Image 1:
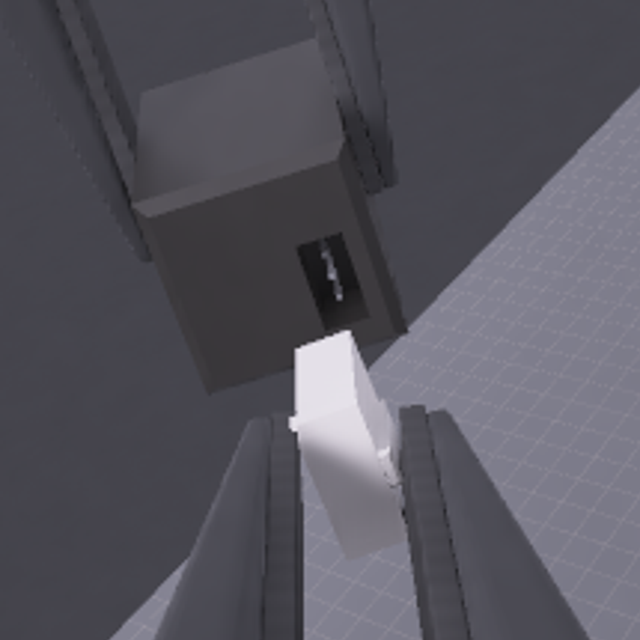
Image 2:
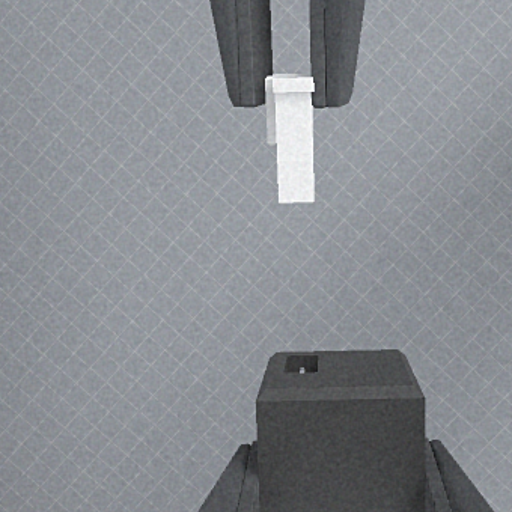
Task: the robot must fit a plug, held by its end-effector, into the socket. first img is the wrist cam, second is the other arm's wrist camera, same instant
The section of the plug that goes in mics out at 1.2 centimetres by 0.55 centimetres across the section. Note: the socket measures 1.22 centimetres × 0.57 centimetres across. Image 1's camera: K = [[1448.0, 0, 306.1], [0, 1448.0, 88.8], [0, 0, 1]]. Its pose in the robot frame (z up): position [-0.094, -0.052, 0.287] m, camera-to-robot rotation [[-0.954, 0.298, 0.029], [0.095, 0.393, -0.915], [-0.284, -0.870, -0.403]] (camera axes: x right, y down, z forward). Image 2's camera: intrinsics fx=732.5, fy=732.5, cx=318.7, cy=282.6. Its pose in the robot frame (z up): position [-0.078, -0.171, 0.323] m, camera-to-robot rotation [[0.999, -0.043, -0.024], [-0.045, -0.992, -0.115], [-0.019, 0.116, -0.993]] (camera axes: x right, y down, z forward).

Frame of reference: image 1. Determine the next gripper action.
Swing the plug's tail end 10° away from the camera, pivoting on its tip. Roll it 4° clockwise, as seen from its tail end. Shift the plug 0.7 mm right and 4.8 mm away from the camera. Then push it straight in.
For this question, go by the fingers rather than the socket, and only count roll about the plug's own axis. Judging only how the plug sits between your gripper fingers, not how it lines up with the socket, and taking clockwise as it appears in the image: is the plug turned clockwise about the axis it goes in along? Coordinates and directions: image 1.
No
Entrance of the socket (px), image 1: x=333, y=282
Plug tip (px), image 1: x=344, y=391
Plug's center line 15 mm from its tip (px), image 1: x=350, y=462
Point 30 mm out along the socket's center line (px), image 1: x=359, y=434
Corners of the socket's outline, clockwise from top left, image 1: x=295, y=246, x=341, y=232, x=370, y=317, x=325, y=331
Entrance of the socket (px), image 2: x=301, y=363
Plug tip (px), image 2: x=295, y=196
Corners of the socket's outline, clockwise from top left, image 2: x=287, y=355, x=318, y=355, x=317, y=372, x=283, y=373
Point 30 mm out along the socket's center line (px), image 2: x=296, y=191
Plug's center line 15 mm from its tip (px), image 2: x=292, y=102
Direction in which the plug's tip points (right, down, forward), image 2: [0.02, 0.95, 0.32]
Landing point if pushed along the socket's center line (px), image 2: x=300, y=370
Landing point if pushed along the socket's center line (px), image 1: x=321, y=248
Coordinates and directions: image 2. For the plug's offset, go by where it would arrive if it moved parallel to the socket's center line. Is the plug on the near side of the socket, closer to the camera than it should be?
Yes
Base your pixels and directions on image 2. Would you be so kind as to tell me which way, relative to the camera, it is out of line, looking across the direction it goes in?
Toward the camera
